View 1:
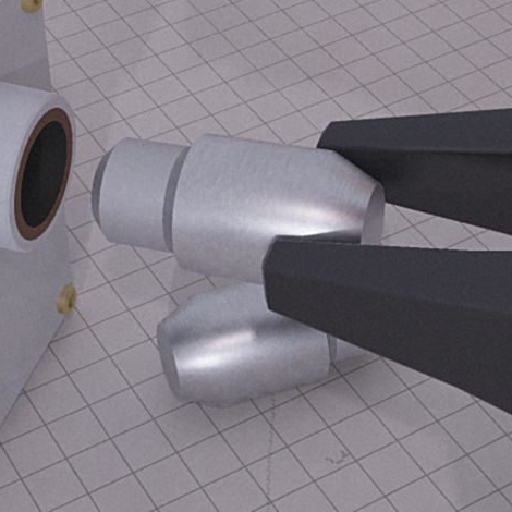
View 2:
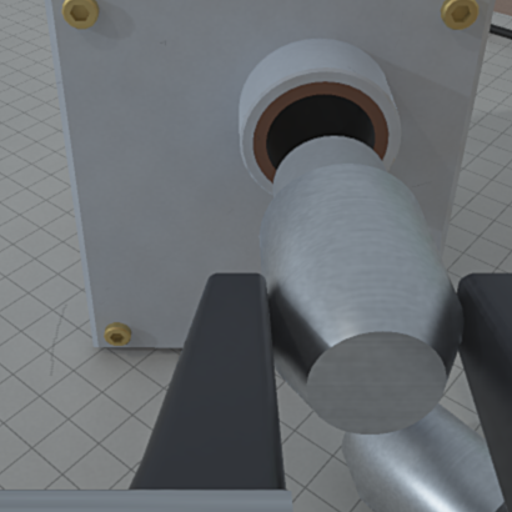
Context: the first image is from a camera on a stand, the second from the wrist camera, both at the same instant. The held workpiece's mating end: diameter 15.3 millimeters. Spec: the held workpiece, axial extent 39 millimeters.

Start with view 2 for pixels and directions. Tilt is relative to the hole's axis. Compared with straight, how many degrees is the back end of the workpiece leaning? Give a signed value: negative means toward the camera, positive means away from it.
-5°
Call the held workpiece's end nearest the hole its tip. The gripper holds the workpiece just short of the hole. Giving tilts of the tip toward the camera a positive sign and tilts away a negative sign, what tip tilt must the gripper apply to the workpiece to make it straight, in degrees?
+5°
